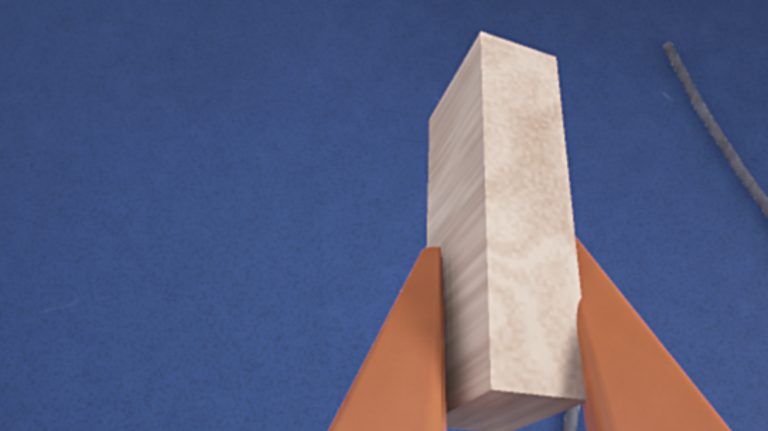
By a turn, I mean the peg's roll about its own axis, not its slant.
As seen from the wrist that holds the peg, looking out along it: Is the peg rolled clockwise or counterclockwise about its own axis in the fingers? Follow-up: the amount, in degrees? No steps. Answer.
Clockwise, 27.2 deg
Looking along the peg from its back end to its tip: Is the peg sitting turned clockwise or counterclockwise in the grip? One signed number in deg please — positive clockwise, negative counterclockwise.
27.2
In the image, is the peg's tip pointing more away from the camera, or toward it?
Away
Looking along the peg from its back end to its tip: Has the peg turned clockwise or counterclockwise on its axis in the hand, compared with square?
Clockwise
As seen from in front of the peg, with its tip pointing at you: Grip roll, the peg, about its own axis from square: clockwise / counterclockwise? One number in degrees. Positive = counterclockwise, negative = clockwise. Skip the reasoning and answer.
27.2
